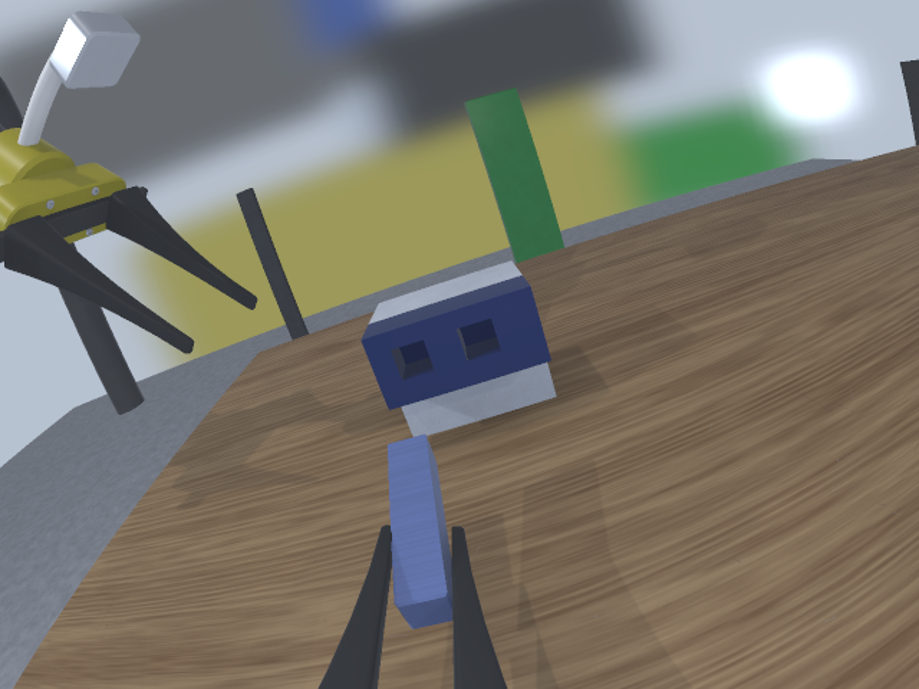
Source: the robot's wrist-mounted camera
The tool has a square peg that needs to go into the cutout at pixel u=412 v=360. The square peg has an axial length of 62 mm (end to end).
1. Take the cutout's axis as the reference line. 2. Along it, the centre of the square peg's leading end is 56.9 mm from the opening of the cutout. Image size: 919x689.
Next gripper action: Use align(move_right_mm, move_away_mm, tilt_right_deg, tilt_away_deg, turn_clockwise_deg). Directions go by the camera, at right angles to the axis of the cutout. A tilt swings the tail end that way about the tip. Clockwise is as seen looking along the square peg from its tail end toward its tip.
align(-4.5, -10.0, -8, -8, -2)
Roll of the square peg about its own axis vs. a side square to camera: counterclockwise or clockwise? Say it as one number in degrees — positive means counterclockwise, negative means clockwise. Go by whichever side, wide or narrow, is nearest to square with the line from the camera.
13.5
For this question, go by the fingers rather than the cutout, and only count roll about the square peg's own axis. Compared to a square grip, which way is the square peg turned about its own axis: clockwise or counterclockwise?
counterclockwise
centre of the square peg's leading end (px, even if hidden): [412, 452]
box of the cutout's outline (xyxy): [390, 339, 434, 380]
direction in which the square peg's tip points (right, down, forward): [-0.12, -0.45, 0.88]
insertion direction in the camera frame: [-0.01, -0.31, 0.95]
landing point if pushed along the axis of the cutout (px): [420, 383]
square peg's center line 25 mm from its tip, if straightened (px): [407, 496]
